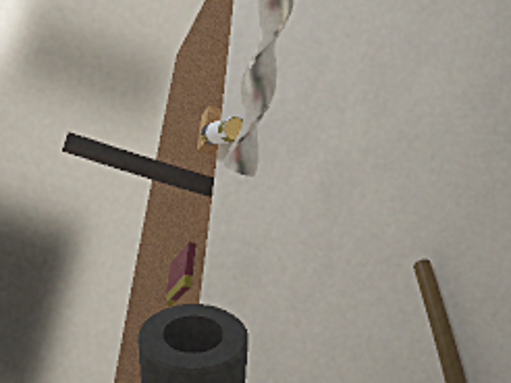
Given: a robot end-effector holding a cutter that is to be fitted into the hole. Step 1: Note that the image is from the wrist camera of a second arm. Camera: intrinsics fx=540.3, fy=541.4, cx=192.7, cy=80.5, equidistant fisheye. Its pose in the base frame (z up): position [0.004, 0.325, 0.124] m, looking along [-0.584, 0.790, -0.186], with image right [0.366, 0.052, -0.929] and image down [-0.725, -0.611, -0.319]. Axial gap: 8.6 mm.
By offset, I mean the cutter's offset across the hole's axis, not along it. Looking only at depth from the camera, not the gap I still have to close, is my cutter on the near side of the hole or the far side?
It's on the far side.

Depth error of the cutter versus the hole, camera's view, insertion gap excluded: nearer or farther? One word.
farther

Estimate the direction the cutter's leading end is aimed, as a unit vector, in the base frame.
[-0.91, -0.37, -0.20]

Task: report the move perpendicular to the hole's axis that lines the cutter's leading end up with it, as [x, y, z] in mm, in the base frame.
[10.0, -29.2, 10.7]

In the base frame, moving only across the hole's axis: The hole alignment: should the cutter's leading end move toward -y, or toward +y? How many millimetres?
-y, 29.2 mm

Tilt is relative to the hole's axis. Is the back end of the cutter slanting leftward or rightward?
It slants rightward.

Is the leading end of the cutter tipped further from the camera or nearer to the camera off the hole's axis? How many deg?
Further, 3°

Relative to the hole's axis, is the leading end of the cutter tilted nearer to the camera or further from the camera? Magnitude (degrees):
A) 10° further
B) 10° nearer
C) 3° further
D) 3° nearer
C
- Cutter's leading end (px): [239, 170]
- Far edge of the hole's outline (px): [194, 315]
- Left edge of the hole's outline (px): [162, 332]
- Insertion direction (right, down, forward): [0.00, 0.97, 0.22]
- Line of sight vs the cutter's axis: 65°
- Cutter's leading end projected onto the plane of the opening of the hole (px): [238, 216]
